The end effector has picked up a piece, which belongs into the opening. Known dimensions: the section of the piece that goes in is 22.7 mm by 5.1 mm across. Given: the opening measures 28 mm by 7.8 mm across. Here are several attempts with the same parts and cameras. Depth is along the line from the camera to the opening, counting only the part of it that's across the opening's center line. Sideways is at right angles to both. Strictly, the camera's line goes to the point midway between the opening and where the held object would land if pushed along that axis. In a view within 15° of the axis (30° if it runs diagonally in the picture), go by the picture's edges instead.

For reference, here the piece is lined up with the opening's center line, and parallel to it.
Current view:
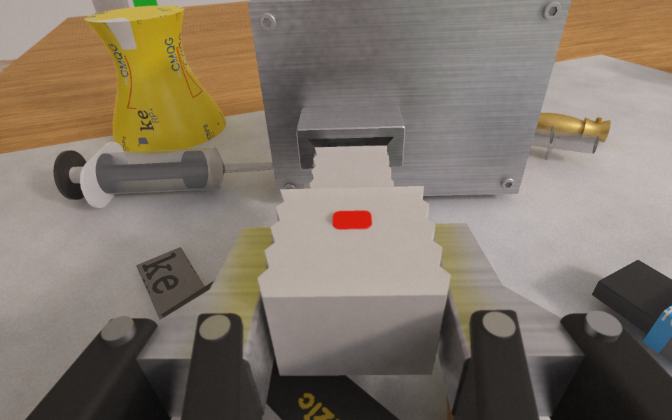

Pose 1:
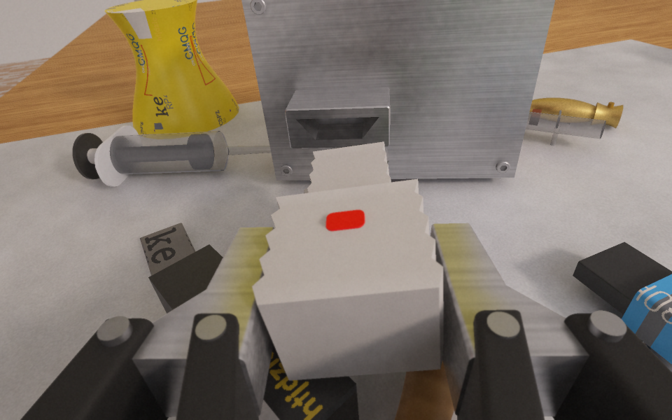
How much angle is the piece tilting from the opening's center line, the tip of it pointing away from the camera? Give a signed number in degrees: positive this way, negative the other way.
2
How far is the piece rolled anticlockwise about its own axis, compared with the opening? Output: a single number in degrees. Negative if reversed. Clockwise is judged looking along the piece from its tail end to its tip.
5
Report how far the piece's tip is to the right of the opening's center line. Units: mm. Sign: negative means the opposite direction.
5.6
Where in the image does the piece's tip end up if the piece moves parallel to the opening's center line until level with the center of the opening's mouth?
(352, 139)
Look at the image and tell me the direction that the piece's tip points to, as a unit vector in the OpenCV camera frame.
[0.02, -0.59, 0.81]
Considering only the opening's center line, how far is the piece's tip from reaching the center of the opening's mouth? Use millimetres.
7.3 mm

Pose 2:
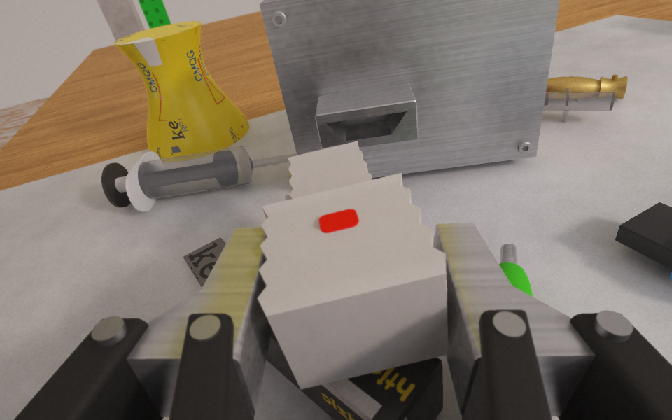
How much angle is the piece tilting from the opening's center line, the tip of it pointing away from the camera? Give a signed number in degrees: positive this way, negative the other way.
1
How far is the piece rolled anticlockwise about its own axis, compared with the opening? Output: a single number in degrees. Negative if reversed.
2
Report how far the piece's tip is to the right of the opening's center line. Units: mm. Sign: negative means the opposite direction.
-14.9
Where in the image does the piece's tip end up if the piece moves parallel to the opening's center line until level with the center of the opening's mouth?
(325, 135)
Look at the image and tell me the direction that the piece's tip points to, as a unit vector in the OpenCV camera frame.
[-0.13, -0.57, 0.81]
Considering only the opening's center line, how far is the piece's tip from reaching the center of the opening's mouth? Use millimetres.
12.9 mm

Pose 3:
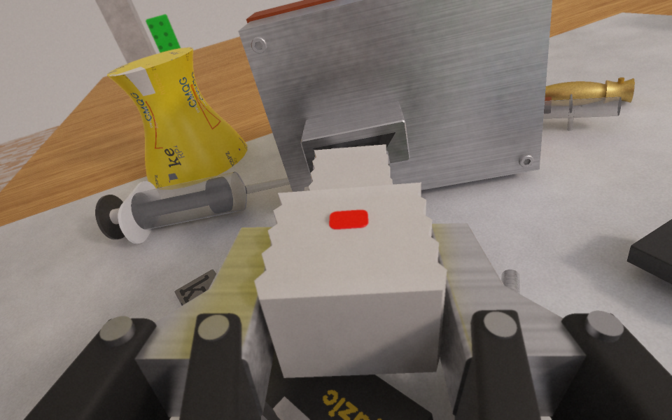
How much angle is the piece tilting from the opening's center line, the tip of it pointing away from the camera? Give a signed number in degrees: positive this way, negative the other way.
-1
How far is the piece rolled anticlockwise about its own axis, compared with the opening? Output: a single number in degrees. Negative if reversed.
-7
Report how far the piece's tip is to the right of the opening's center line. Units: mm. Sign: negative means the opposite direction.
-1.4
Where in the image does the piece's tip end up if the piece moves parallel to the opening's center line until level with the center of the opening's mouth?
(351, 147)
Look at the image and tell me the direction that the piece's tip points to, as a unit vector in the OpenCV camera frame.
[0.02, -0.58, 0.81]
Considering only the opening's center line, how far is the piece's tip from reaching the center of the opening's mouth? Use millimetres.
2.3 mm

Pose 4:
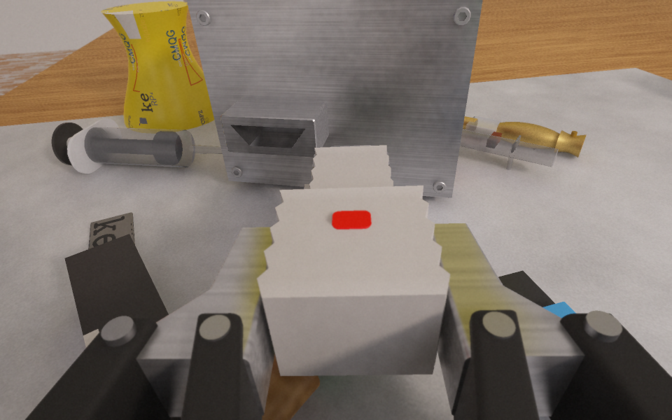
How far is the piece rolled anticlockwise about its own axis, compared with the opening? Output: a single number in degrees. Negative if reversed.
1
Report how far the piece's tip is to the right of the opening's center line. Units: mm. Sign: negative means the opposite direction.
25.8
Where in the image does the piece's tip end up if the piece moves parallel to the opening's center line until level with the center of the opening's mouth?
(354, 140)
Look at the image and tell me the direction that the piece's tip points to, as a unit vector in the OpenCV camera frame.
[0.02, -0.59, 0.81]
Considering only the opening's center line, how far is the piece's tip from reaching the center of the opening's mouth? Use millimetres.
6.7 mm

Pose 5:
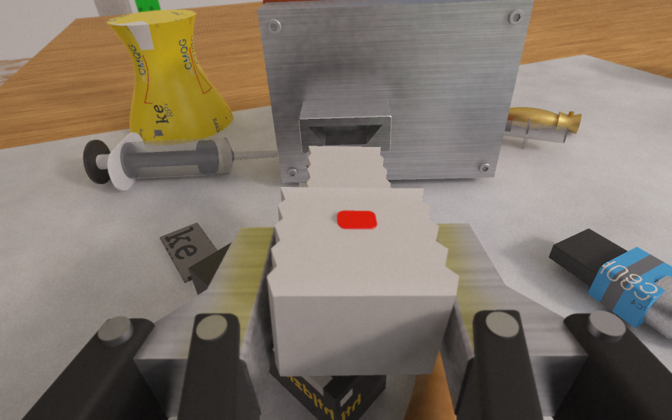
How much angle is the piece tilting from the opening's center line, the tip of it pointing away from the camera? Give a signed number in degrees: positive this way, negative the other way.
0
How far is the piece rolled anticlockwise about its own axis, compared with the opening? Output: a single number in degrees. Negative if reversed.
-4
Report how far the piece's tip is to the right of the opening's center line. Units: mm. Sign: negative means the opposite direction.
-1.2
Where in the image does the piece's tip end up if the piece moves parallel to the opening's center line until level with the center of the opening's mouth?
(342, 121)
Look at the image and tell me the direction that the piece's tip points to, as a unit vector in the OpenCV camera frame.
[-0.04, -0.59, 0.81]
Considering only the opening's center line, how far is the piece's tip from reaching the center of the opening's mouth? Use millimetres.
22.5 mm

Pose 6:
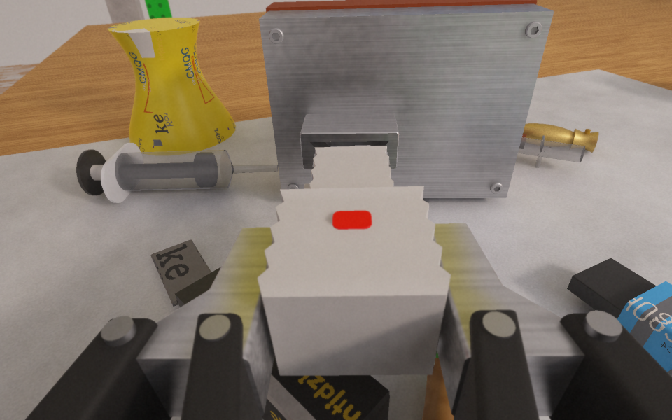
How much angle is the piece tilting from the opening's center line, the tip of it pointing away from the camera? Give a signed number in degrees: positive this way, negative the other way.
-1
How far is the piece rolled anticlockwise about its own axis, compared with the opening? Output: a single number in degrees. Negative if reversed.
1
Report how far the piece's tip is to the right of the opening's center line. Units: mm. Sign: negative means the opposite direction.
0.5
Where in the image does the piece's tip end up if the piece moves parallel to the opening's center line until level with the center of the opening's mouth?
(351, 135)
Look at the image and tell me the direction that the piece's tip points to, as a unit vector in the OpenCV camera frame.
[0.02, -0.59, 0.81]
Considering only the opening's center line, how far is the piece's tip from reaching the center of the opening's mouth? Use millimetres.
10.9 mm
